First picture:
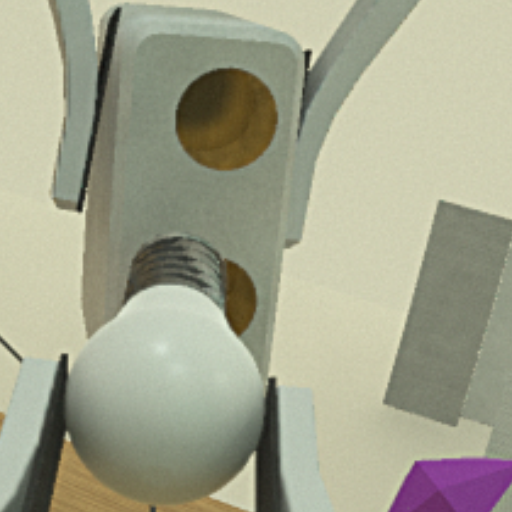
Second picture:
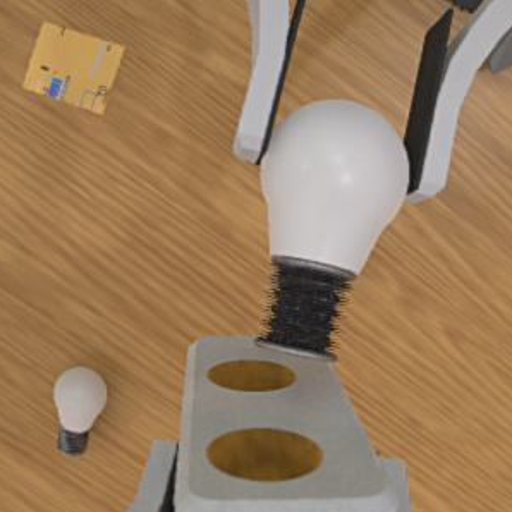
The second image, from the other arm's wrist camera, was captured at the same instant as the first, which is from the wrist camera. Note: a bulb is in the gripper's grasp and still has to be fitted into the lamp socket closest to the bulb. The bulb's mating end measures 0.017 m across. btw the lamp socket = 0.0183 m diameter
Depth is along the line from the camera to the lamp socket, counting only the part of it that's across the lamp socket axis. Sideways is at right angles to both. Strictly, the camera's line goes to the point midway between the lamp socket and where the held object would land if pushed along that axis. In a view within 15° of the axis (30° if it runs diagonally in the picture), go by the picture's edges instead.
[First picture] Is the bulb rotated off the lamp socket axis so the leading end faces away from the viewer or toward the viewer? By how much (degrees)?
7.1° toward

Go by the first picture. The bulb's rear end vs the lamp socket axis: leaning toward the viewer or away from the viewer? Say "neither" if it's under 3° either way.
away

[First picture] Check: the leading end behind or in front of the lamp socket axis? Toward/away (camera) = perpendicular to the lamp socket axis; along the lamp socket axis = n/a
in front

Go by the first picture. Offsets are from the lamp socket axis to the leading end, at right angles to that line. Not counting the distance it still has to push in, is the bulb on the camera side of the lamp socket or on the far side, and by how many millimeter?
On the camera side, 11.2 mm.

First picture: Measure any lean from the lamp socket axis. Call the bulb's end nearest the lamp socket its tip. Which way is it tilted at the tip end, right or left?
right
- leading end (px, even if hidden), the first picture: (179, 271)
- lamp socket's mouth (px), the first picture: (208, 304)
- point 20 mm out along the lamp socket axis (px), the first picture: (231, 347)
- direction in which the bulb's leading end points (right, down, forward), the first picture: [0.00, -0.51, 0.86]
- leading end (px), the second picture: (295, 353)
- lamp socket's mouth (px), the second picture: (251, 374)
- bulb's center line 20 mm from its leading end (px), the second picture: (317, 249)
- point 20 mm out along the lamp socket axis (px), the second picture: (255, 277)
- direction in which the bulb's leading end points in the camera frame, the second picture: [-0.21, 0.98, 0.04]
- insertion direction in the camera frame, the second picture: [-0.07, 0.95, 0.31]
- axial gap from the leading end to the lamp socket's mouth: 7.6 mm
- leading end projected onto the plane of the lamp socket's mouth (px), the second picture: (293, 391)
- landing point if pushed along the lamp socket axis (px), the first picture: (172, 257)
